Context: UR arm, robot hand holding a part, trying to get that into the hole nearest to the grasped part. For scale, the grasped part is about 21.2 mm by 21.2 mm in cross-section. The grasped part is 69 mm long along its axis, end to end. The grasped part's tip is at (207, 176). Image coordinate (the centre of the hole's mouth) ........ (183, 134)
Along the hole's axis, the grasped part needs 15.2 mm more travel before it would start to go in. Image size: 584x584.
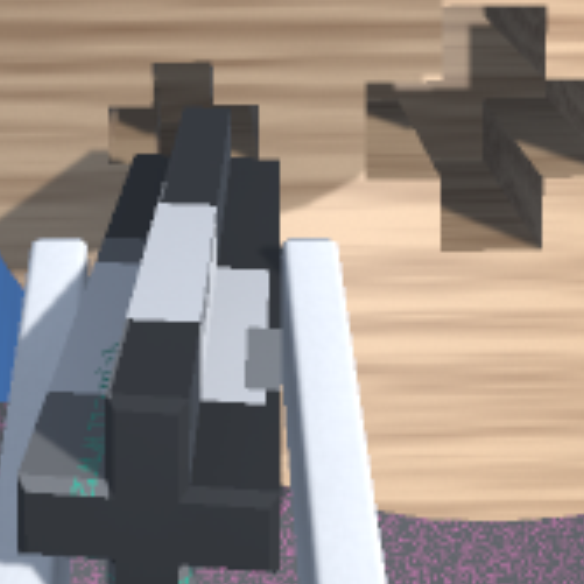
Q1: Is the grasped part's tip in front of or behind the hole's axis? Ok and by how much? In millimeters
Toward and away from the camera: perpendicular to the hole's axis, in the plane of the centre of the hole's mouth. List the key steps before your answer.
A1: Tip at (207, 176), hole at (183, 134)
Gap along the axis ≈ 15.2 mm
Pushed straight in, it lands at (205, 134)
Its miss has a component of 0.4 px toward the viewer
Scale that way ≈ 5.97 px/mm
Offset = 0.4 / 5.97 = 0.1 mm
=> 0.1 mm in front
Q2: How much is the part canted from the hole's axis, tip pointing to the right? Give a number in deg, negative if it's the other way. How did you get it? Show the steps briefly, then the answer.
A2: Tip at (207, 176)
50 mm back along its center line: (171, 384)
If it were straight, that would be at (218, 408)
The difference has a component of 46.1 px to the left
At about 10.24 px/mm, that's 46.1 / 10.24 = 4.5 mm
Its rear end leans asin(4.5 / 50) = 5° that way, so its tip points to the right
=> 5
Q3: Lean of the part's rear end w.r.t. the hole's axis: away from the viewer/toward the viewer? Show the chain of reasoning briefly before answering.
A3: If it were straight, the part would be seen about 25° from end-on
It's seen about 23° from end-on
Its rear end leans 25 - 23 = 2° toward the viewer, so its tip points away from the viewer
=> Toward
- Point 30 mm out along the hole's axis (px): (182, 228)
